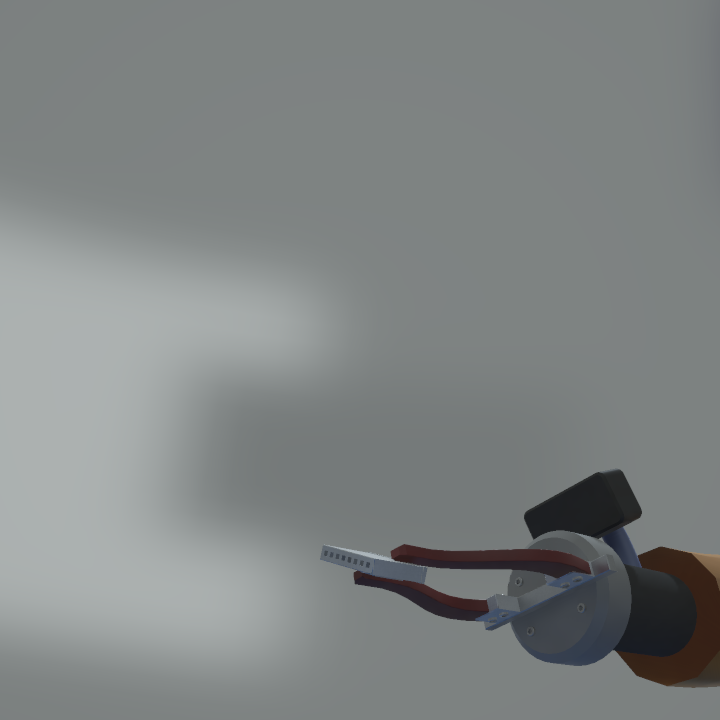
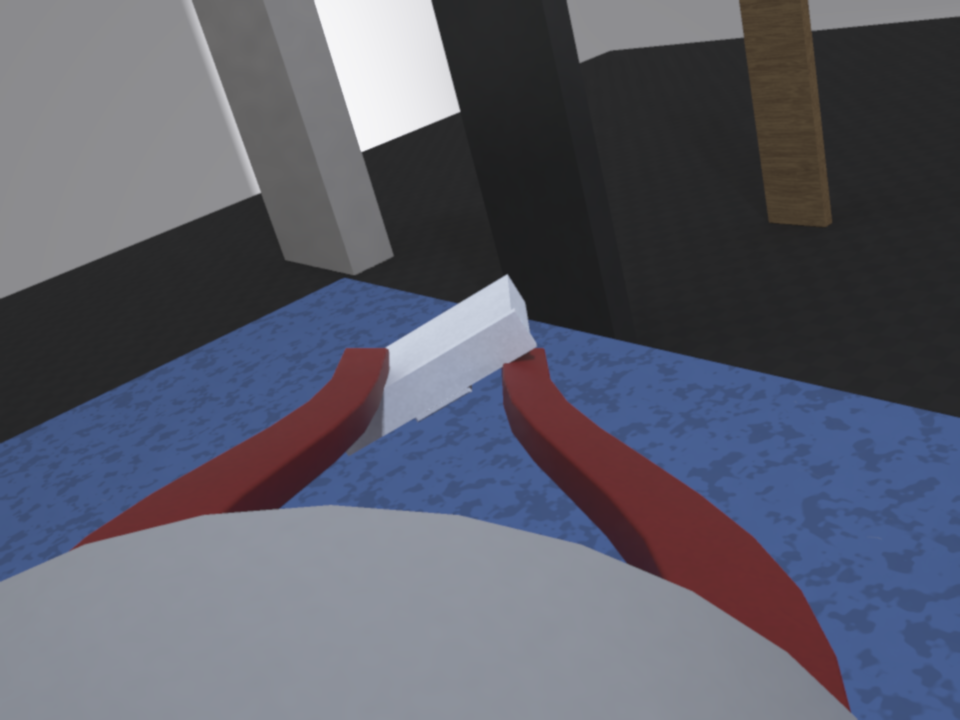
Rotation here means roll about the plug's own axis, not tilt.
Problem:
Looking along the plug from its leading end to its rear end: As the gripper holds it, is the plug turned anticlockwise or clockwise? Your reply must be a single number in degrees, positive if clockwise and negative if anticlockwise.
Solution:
32

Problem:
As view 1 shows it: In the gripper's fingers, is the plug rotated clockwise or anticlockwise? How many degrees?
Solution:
32 degrees clockwise

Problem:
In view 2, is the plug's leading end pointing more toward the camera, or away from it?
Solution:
Away
